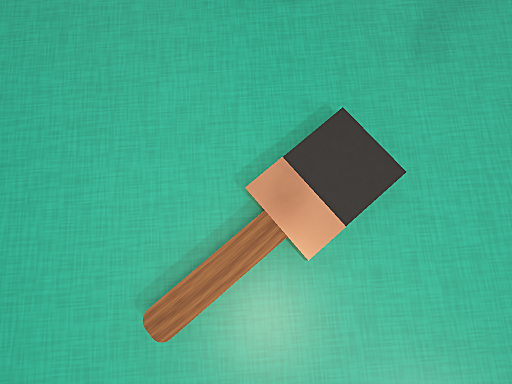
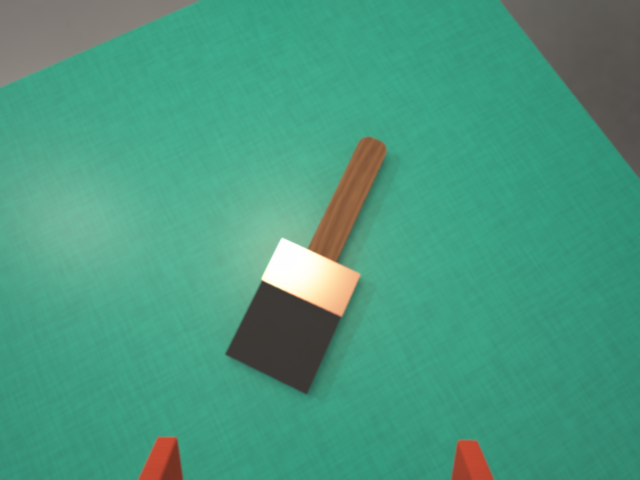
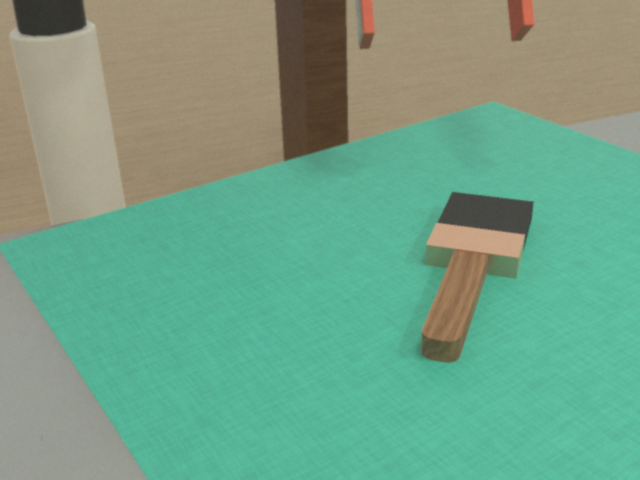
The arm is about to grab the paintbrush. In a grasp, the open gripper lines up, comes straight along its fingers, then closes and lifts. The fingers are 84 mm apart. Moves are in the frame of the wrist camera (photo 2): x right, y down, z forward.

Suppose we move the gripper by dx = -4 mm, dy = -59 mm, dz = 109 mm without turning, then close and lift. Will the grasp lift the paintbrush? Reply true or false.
true

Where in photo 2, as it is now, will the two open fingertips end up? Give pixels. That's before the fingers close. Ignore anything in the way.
[237, 260] and [385, 262]

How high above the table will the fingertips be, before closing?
13 mm

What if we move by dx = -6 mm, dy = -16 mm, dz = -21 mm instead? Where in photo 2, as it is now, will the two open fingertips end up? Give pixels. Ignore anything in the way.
[132, 449] and [453, 452]
